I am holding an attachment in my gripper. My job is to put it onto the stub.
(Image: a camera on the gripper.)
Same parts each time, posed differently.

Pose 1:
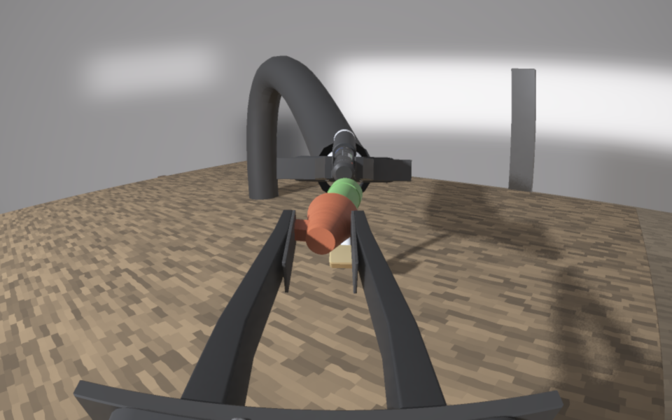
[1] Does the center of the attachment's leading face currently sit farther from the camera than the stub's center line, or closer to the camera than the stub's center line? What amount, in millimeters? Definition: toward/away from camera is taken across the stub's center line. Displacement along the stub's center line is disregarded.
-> Farther, 4.5 mm
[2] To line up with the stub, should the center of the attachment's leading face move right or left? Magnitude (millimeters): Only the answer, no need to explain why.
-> Left, 1.6 mm
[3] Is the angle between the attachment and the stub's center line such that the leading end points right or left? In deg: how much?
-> Right, 10°
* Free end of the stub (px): [343, 173]

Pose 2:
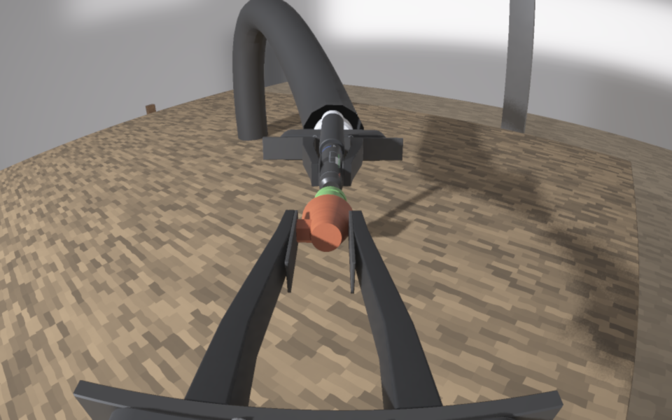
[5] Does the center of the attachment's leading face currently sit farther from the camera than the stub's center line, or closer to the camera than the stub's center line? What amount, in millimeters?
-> Farther, 0.4 mm
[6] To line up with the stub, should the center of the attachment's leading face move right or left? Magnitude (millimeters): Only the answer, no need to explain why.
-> 0.0 mm
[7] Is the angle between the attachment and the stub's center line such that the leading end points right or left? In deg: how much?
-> Right, 1°
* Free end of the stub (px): [330, 188]

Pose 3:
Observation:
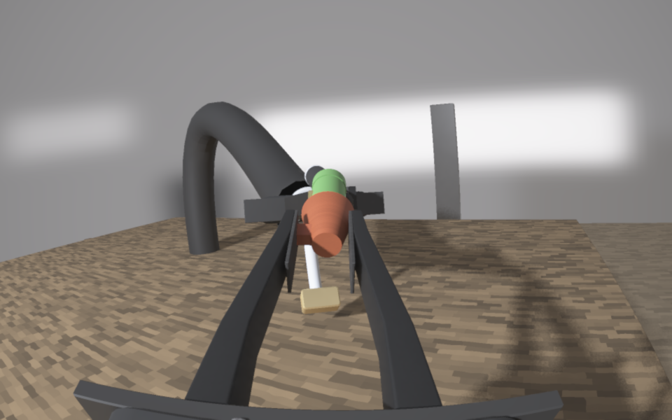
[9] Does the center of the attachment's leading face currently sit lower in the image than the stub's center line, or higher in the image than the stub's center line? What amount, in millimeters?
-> Higher, 13.6 mm
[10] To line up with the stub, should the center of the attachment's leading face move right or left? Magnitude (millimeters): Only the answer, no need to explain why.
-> Right, 9.0 mm
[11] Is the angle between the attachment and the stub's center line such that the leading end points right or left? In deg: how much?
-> Right, 11°
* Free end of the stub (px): [342, 204]

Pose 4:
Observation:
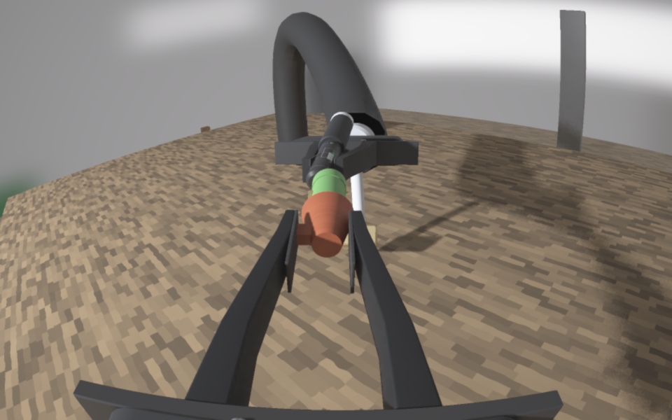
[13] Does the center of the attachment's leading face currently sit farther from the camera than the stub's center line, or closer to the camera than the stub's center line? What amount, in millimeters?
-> Closer, 3.1 mm
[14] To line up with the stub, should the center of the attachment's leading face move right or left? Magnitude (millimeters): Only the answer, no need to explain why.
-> Left, 6.9 mm
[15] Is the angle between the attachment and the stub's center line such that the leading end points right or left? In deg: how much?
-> Left, 7°
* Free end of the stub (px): [317, 182]
